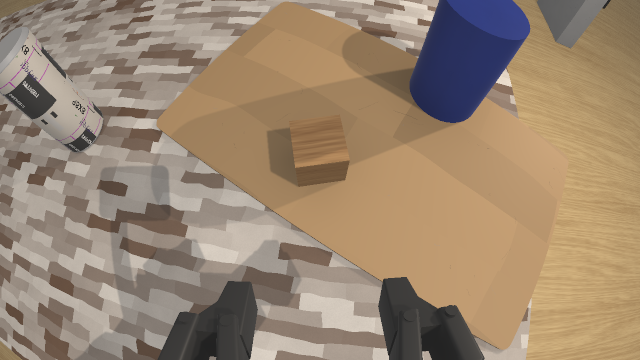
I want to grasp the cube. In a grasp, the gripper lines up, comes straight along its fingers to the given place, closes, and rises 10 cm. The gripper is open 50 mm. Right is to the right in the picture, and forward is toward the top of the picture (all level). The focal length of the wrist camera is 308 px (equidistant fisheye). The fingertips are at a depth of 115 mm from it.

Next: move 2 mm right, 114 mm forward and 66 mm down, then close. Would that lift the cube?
Yes.

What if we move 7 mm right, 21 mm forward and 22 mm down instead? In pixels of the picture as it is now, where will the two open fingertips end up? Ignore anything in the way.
[279, 254] and [384, 250]

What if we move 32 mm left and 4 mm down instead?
[186, 291] and [301, 295]

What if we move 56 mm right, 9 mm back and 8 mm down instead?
[391, 316] and [492, 302]
